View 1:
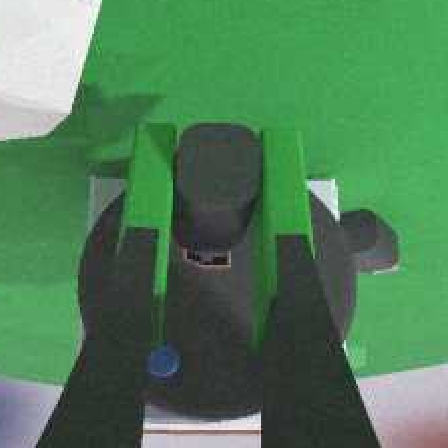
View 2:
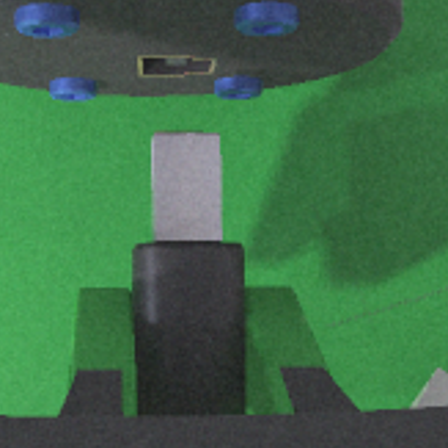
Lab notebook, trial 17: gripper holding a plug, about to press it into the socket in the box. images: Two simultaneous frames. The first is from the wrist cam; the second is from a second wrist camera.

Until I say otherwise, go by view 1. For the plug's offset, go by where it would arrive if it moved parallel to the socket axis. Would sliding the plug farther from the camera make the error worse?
No
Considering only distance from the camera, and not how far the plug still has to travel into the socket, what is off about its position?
It is too close to the camera
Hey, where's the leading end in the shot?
[205, 236]
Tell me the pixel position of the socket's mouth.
[207, 244]
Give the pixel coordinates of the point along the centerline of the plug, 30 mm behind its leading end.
[216, 176]
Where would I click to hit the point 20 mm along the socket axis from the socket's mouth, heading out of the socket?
[214, 211]
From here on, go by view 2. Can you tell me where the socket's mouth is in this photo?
[176, 66]
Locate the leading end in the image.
[185, 136]
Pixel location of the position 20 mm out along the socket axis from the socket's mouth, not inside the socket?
[178, 242]
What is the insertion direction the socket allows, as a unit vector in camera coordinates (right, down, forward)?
[0.00, -0.98, 0.17]
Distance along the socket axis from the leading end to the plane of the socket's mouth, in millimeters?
8.3 mm
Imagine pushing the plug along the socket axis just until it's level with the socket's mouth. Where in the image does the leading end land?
[184, 64]
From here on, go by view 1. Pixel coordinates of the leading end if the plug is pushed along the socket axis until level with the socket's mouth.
[203, 248]
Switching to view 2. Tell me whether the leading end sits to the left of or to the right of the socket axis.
Right
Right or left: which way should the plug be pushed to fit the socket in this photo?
It should be pushed to the left.
